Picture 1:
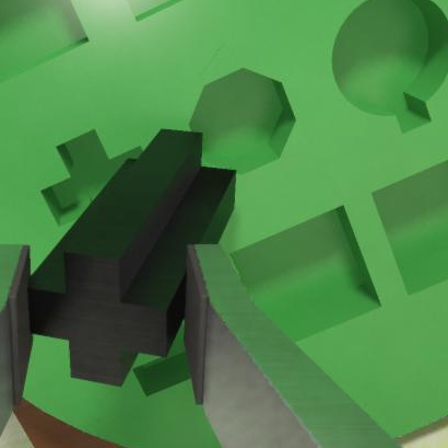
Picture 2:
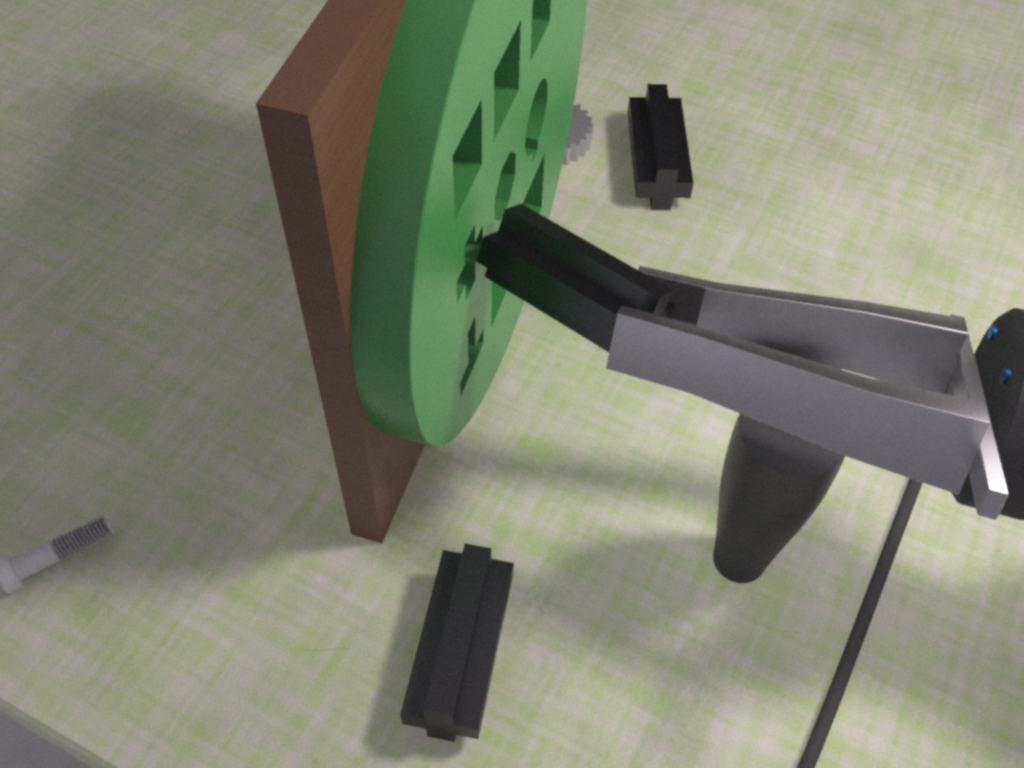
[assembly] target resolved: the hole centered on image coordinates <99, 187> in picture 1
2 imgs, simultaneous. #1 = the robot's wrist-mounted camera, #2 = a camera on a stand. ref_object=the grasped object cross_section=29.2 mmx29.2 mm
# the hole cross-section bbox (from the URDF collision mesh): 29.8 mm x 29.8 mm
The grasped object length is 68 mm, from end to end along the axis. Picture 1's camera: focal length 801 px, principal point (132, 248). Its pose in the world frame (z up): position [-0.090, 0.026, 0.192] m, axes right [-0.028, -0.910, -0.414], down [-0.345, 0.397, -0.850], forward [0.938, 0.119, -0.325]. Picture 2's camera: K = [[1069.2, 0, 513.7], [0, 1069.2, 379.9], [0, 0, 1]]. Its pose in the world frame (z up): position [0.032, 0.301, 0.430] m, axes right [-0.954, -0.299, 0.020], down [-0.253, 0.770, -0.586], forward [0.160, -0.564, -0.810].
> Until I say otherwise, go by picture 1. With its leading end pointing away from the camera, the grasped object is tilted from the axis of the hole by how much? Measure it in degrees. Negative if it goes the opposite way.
-6.1
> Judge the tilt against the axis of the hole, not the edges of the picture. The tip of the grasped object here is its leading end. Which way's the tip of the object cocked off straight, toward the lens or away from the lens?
Toward
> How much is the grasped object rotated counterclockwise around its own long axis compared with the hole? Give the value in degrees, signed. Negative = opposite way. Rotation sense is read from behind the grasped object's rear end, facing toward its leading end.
-25.0
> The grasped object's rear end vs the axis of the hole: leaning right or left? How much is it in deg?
Left, 19.9°
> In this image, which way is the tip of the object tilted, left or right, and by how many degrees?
Right, 19.9 degrees
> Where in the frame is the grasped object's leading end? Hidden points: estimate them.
(180, 183)
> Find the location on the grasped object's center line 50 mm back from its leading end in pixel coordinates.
(122, 275)
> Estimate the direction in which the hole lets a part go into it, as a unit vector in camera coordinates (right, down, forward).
[-0.03, -0.35, 0.94]
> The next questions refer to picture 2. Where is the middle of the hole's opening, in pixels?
(470, 263)
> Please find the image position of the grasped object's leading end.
(502, 240)
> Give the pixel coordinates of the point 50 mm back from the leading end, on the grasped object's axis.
(610, 303)
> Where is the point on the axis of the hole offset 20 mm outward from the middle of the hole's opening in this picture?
(522, 276)
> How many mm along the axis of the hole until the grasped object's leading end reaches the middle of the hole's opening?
5.7 mm
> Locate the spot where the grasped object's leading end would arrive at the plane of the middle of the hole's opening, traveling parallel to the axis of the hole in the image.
(488, 236)
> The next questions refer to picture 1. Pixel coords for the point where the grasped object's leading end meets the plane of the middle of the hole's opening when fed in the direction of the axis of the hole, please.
(179, 177)
